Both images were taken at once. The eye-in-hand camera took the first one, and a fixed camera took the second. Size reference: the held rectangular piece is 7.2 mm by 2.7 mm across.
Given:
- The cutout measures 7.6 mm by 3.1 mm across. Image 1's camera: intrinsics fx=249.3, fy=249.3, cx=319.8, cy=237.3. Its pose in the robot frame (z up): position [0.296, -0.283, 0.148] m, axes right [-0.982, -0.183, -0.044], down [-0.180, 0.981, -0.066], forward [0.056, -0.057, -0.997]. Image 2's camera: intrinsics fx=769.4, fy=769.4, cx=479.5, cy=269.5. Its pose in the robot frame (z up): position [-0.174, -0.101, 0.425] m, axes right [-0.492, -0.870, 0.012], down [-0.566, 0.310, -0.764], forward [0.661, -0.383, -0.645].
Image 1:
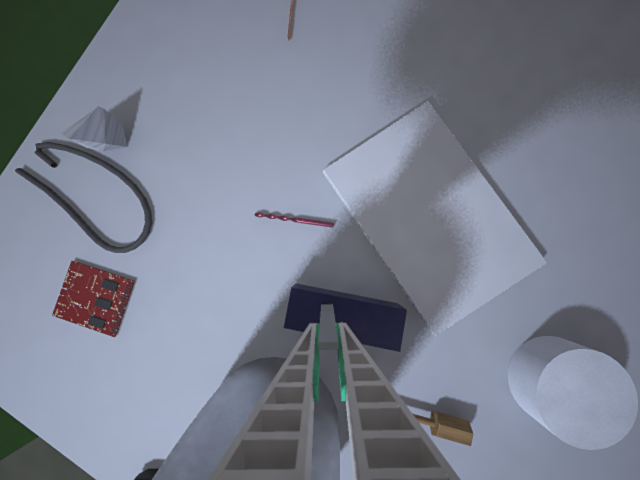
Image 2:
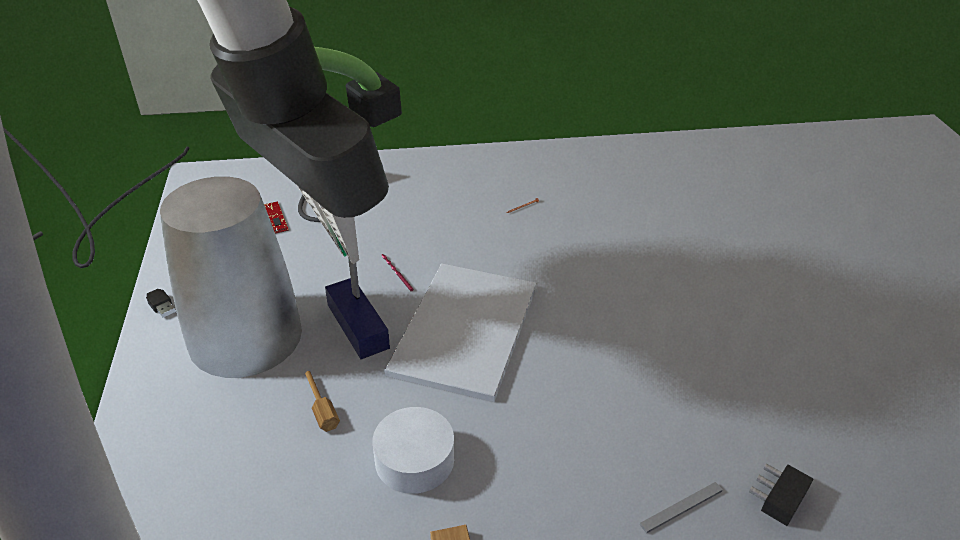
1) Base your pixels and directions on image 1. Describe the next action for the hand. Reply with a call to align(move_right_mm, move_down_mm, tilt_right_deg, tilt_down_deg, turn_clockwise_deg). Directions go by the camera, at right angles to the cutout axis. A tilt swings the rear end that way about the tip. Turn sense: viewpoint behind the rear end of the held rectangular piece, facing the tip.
align(0.1, 0.0, -1, 0, 12)
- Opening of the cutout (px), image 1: (327, 306)
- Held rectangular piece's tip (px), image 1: (327, 306)
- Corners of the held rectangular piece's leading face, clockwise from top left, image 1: (321, 304), (332, 304), (333, 308), (321, 308)
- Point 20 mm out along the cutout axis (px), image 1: (326, 313)
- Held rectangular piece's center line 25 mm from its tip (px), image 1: (327, 316)
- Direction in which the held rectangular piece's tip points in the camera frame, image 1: [0.02, 0.06, 1.00]
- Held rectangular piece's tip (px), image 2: (356, 295)
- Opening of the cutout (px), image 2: (356, 296)
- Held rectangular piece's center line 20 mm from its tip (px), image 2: (354, 277)
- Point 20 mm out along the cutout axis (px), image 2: (354, 278)
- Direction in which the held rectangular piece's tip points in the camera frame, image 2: [-0.02, 0.75, 0.66]
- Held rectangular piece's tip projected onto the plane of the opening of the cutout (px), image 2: (356, 296)
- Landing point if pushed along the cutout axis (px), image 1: (327, 306)
